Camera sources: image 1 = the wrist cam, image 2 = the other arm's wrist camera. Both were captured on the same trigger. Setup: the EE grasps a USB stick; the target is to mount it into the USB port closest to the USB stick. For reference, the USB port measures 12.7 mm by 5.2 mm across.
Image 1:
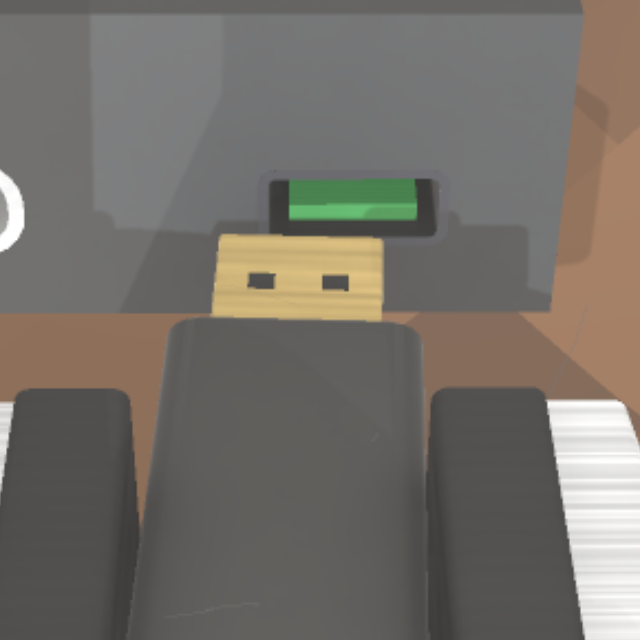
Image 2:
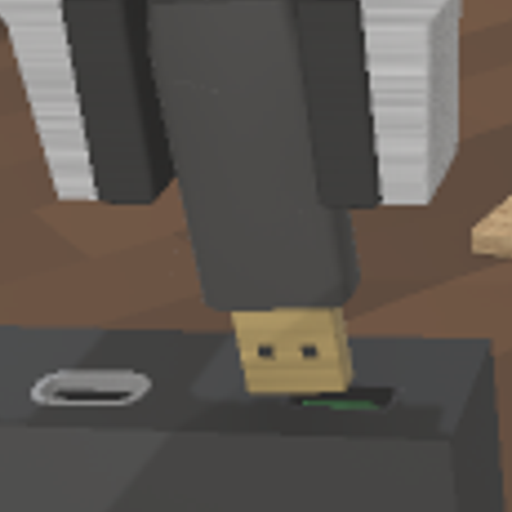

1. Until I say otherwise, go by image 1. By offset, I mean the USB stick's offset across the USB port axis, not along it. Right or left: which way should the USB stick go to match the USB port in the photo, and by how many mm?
Right, 4.0 mm

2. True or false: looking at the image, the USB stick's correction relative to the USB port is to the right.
True

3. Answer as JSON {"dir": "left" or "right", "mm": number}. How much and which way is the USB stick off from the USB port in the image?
{"dir": "left", "mm": 4.0}

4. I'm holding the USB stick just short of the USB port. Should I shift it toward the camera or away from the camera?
I should shift it toward the camera.

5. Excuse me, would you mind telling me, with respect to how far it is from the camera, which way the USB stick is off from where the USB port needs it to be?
Too far from the camera

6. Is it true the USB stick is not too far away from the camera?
No

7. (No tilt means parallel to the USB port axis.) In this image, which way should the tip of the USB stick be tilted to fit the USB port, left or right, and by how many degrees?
Left, 3 degrees

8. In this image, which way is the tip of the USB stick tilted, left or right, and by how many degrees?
Right, 3 degrees

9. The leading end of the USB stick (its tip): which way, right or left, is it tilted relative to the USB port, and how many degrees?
Right, 3°
